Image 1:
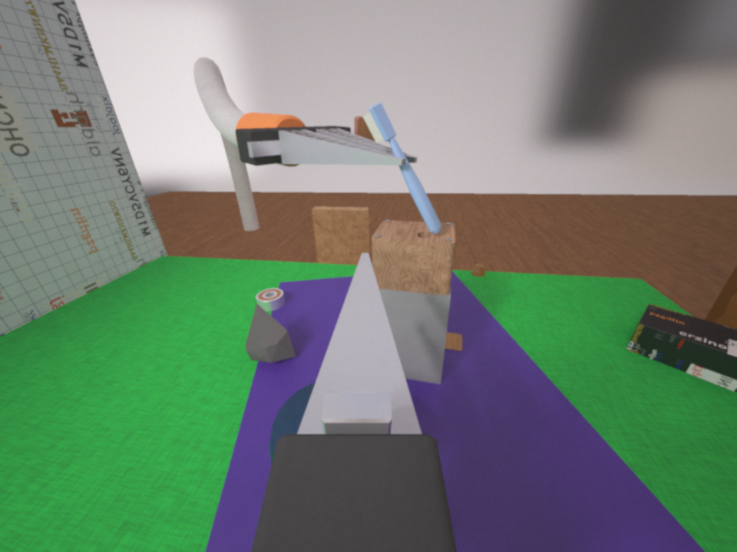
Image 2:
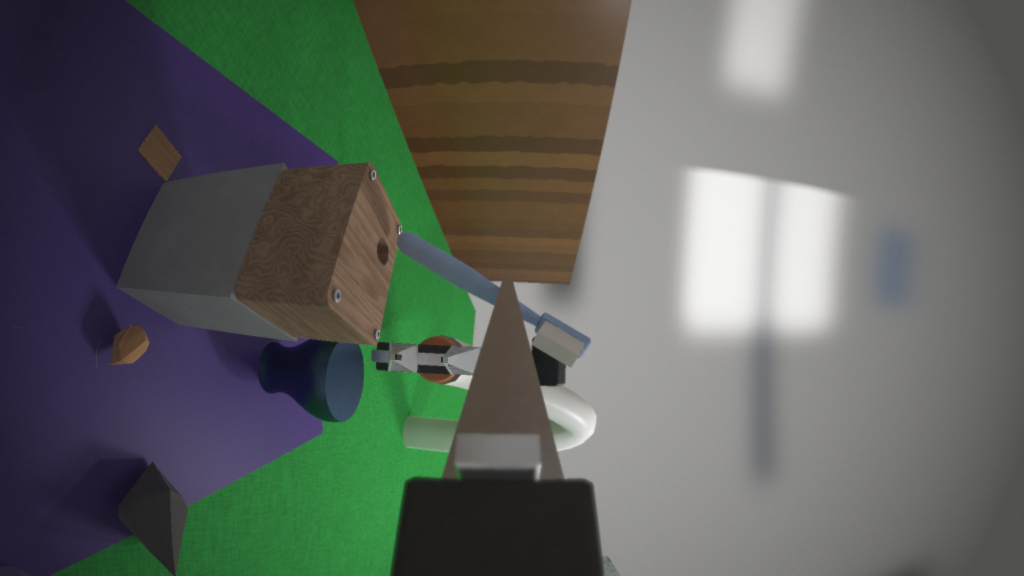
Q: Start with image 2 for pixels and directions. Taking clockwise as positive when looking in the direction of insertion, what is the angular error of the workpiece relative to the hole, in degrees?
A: 29°
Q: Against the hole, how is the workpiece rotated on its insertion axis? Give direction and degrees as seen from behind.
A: Clockwise 29°
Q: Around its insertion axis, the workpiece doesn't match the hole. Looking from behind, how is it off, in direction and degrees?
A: Clockwise by 29°
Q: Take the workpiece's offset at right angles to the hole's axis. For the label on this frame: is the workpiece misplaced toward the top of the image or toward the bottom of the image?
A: Top
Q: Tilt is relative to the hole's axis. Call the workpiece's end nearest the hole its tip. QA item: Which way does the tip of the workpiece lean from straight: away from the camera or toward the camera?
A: The tip leans 11° away from the camera.
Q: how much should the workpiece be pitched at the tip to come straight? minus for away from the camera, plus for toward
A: +11°
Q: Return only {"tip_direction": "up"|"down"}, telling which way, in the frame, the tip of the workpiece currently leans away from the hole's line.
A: {"tip_direction": "up"}
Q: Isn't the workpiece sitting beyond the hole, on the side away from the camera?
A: Yes
